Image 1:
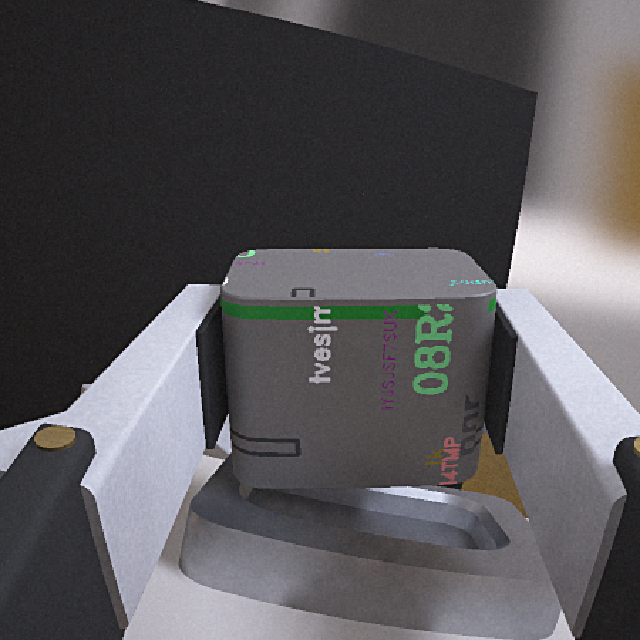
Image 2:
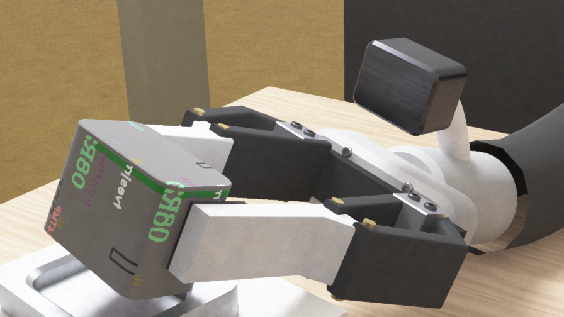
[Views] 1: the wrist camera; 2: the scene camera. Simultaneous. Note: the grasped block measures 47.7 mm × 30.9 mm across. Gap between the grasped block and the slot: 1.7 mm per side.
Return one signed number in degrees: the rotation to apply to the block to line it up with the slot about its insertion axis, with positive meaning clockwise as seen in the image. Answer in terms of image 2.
5

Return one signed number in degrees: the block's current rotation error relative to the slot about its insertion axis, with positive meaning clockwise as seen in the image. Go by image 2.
-5

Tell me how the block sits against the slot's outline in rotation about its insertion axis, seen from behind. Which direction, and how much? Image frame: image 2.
Counterclockwise, 5 degrees

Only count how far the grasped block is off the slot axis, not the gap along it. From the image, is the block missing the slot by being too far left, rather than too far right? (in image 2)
No

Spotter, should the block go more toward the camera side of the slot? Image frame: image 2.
No

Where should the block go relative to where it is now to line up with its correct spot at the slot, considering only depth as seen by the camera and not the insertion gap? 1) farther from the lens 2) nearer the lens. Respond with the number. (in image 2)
1

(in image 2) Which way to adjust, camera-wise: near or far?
Far.

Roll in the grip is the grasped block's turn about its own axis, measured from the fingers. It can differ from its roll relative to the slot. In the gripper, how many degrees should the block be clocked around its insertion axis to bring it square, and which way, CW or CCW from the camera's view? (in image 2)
4° CW

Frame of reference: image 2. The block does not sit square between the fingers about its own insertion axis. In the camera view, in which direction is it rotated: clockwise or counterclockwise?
Counterclockwise

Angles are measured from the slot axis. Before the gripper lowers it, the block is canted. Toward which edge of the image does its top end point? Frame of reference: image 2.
Right

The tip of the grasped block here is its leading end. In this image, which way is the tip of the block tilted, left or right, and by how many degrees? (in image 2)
Left, 24 degrees
